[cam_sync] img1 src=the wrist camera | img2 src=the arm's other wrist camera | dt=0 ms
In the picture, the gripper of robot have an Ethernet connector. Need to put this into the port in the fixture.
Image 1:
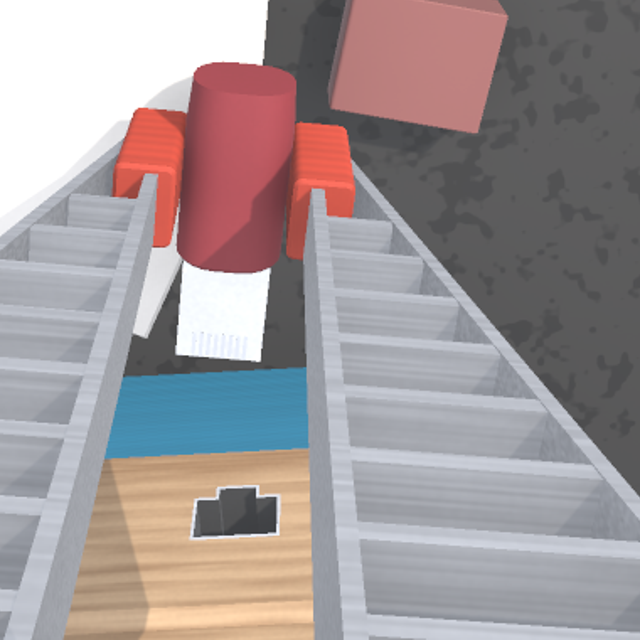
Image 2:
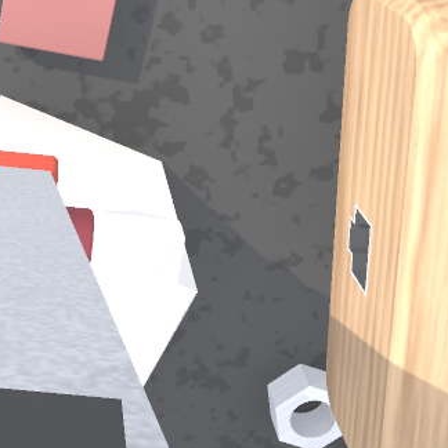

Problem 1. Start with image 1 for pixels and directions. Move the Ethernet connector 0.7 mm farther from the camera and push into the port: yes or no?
No. Tilt the Ethernet connector's rear end 9° left, pivoting on its tip. Then make that move, and push it straight in.
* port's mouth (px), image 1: [236, 516]
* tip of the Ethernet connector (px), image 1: [219, 344]
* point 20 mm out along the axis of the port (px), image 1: [225, 405]
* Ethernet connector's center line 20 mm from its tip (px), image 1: [231, 218]
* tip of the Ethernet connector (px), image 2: [177, 260]
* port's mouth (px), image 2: [360, 249]
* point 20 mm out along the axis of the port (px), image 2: [241, 255]
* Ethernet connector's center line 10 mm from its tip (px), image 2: [118, 254]
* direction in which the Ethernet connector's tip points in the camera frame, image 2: [0.99, 0.10, 0.04]
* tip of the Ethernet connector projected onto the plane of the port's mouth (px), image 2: [362, 251]
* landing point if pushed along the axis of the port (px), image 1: [235, 520]
